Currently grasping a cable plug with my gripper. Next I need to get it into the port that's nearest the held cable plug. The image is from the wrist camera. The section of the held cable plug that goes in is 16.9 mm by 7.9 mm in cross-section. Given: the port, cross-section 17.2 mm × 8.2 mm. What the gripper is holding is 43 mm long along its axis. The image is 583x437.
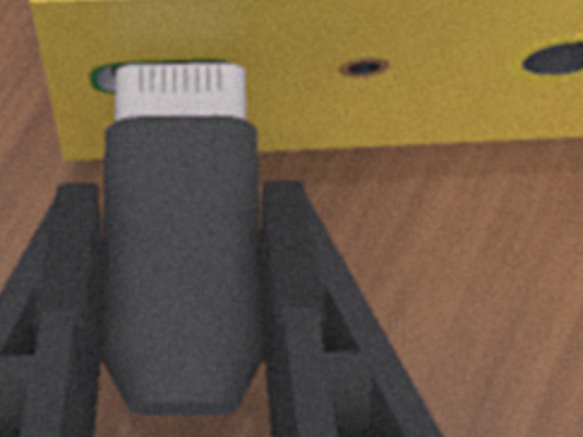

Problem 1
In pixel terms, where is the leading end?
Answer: [180, 75]

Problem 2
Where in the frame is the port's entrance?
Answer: [161, 76]

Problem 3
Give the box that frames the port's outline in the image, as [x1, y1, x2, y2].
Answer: [97, 62, 225, 90]

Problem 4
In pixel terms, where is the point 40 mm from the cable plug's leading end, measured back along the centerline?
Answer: [182, 384]

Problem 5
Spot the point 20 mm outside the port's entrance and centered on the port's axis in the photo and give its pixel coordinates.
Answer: [168, 219]

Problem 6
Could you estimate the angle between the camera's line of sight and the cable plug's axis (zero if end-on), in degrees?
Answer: 67 degrees

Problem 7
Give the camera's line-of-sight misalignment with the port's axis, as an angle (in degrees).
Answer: 67 degrees

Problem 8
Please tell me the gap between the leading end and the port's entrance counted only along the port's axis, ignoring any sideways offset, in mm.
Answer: 1.7 mm

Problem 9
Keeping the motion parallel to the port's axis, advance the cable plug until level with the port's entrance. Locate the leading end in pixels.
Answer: [179, 63]

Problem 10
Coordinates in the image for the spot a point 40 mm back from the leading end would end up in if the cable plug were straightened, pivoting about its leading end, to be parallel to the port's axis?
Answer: [197, 384]

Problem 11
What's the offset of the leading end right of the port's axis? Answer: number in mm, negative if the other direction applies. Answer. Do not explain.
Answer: 2.5

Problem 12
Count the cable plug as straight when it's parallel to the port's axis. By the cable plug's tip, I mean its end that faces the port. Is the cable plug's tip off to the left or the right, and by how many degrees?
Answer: The right, 2°

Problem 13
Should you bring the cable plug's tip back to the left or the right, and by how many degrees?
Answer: The left, 2°

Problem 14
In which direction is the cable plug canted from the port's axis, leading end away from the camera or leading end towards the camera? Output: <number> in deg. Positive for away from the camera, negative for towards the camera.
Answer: 0

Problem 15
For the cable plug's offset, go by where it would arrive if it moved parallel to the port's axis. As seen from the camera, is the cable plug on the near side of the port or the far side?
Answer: near
